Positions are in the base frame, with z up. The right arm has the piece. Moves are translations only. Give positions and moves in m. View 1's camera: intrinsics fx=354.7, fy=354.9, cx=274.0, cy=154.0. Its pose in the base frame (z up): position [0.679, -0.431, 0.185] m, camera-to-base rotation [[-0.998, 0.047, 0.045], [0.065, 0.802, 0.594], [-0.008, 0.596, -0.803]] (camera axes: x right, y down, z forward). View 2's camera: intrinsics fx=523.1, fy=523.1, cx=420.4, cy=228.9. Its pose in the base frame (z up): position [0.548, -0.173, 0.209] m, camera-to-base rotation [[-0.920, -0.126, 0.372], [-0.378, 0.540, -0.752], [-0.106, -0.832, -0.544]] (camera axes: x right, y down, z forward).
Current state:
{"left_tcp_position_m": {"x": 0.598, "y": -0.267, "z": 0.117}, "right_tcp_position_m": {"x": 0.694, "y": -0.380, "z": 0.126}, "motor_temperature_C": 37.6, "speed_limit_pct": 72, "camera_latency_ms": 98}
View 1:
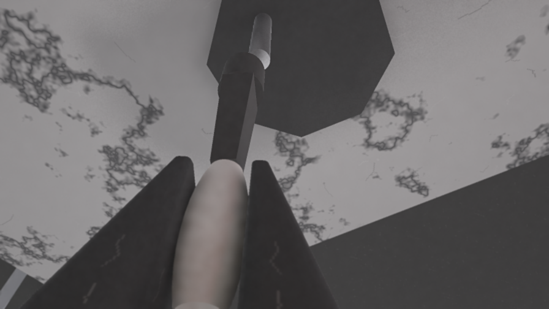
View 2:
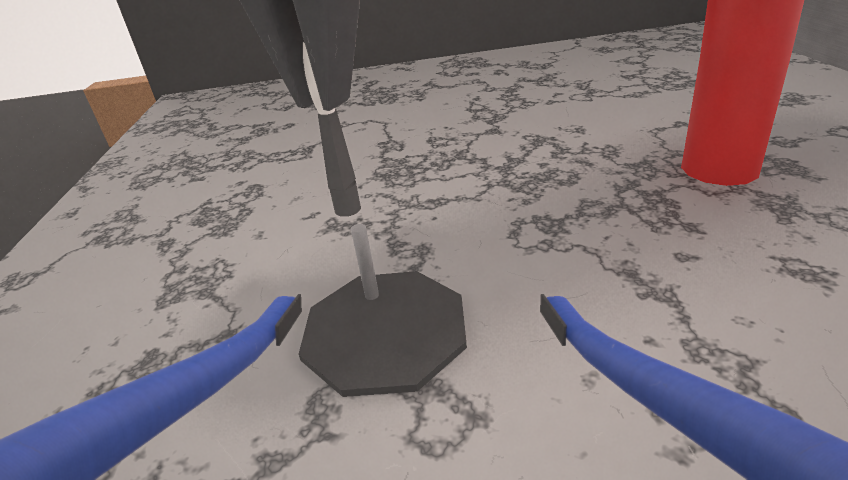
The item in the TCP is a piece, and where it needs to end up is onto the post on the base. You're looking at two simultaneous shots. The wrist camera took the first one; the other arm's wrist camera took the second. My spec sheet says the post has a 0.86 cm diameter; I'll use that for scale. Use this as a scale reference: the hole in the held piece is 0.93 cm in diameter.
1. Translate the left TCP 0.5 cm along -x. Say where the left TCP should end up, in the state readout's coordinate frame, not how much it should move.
{"x": 0.593, "y": -0.267, "z": 0.117}
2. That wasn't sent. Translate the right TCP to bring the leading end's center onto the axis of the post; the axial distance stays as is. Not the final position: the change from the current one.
{"x": -0.005, "y": 0.000, "z": 0.000}
